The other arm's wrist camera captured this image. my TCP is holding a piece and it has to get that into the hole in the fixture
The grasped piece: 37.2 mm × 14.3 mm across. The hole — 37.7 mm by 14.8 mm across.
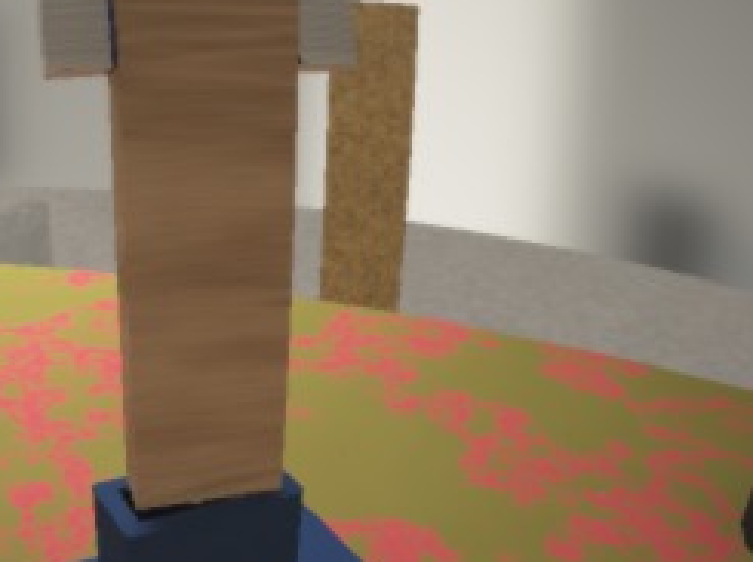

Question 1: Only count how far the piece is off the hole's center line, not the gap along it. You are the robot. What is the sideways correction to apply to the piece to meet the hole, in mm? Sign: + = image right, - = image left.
-1.4 mm
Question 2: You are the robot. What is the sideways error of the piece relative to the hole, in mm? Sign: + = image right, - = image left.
+1.4 mm
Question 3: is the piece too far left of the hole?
no
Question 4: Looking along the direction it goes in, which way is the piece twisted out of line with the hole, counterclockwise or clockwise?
It's twisted 11° clockwise out of line.
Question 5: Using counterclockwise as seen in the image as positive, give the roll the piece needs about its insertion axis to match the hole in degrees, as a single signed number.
11
